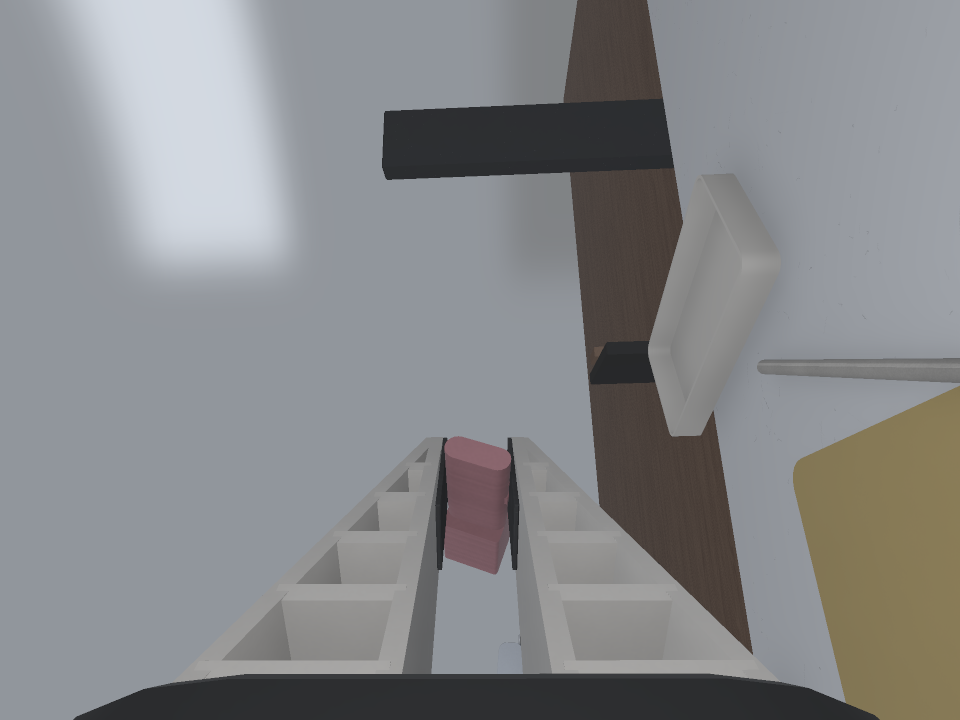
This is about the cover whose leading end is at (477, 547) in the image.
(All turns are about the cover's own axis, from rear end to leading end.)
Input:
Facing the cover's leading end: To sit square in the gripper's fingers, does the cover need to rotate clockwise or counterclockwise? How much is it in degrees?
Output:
20° clockwise
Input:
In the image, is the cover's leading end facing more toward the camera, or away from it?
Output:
away
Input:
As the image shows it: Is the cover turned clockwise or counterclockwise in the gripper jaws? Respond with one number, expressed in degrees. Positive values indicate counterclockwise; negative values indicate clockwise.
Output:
-20
